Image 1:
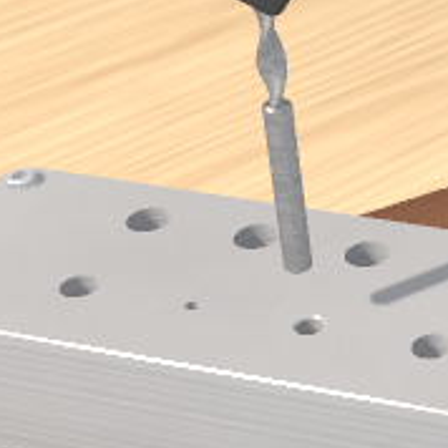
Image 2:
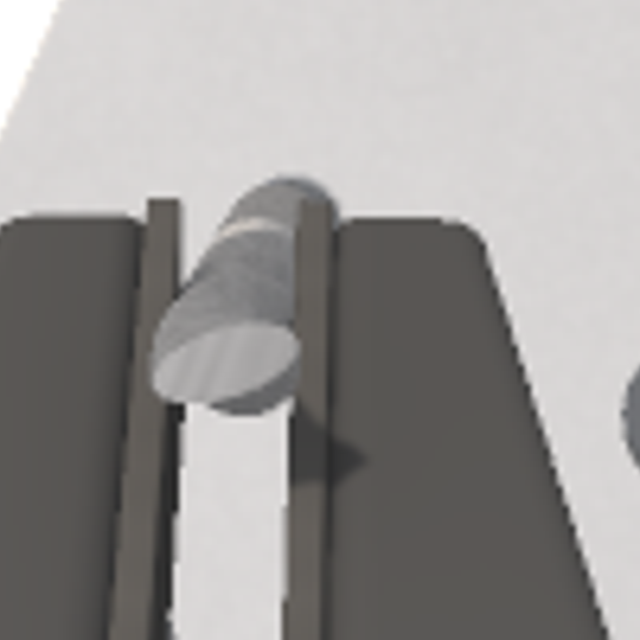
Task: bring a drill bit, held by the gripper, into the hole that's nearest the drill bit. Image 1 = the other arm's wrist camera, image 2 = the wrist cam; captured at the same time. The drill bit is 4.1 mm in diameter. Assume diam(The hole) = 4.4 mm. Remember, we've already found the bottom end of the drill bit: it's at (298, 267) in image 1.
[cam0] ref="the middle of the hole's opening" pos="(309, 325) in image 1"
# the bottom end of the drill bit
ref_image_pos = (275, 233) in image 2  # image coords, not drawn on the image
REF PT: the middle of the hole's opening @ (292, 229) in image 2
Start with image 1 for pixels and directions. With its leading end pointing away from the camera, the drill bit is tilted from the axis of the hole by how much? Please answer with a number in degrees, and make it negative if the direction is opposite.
-2.5
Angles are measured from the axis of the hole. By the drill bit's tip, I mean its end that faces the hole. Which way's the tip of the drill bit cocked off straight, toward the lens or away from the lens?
Toward
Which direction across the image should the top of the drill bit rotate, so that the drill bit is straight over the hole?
Left
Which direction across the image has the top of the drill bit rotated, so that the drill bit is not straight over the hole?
Right
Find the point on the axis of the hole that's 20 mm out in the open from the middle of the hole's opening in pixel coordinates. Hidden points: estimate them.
(288, 213)
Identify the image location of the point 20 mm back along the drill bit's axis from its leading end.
(282, 145)
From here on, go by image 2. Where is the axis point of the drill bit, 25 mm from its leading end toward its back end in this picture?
(259, 275)
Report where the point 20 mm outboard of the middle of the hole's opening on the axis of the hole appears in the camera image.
(257, 240)
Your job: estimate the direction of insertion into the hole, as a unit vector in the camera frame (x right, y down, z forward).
[0.05, 0.02, 1.00]
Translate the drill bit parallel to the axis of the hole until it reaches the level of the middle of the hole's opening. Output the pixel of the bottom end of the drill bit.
(292, 228)
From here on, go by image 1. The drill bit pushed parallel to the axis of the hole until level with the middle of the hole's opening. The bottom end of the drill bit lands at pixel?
(309, 325)
